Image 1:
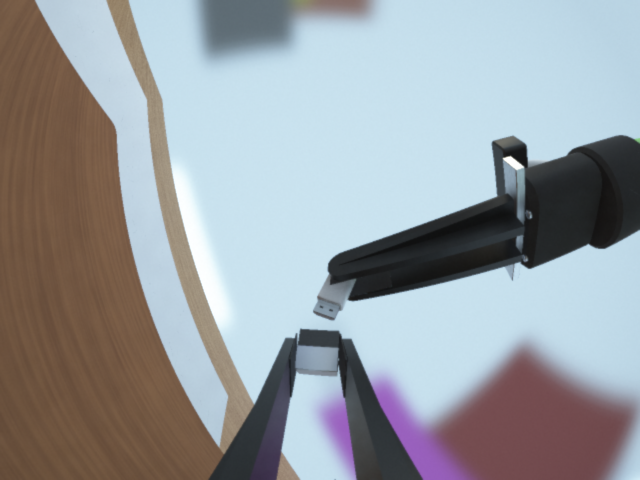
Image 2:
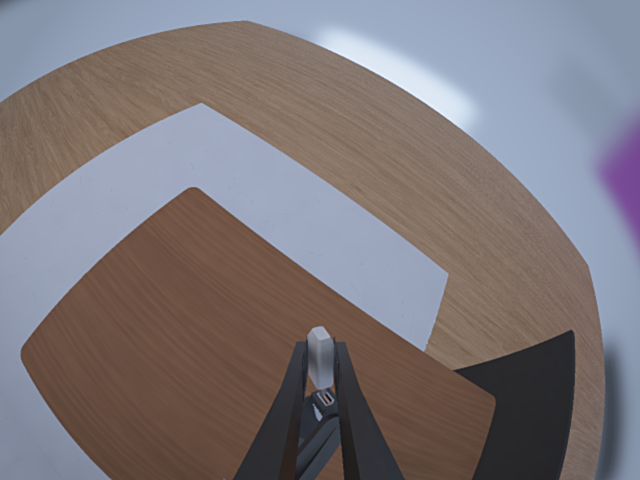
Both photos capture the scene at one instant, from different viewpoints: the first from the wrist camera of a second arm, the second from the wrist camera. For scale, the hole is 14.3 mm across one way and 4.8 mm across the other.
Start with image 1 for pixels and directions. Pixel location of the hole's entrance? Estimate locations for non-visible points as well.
(320, 333)
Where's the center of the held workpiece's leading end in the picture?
(323, 316)
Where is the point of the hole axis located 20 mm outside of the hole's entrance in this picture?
(323, 304)
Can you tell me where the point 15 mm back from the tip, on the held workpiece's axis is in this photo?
(333, 296)
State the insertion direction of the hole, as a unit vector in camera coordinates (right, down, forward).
[-0.10, 0.74, -0.67]
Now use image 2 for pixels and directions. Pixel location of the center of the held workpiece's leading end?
(320, 387)
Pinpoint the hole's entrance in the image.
(325, 397)
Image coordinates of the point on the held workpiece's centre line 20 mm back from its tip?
(320, 367)
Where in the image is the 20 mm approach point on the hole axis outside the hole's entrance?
(321, 373)
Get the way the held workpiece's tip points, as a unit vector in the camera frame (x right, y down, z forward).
[-0.01, 0.94, 0.33]
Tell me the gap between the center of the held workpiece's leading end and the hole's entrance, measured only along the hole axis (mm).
10 mm
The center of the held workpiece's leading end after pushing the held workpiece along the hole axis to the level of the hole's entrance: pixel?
(322, 399)
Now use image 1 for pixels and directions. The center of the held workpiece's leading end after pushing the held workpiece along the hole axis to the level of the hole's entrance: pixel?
(321, 332)
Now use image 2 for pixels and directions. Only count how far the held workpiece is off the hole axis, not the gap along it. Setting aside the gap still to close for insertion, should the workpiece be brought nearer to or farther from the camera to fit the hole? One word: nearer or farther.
farther
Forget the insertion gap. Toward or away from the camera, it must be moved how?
Away from the camera
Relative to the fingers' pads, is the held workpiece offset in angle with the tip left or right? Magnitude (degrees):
0 degrees
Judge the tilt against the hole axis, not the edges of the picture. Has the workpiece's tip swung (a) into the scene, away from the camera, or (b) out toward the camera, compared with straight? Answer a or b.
a
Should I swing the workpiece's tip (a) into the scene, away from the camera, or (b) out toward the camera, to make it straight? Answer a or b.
b
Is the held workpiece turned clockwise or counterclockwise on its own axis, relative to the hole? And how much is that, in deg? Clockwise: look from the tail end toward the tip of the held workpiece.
0 degrees
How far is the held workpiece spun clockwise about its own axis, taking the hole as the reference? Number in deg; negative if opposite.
0
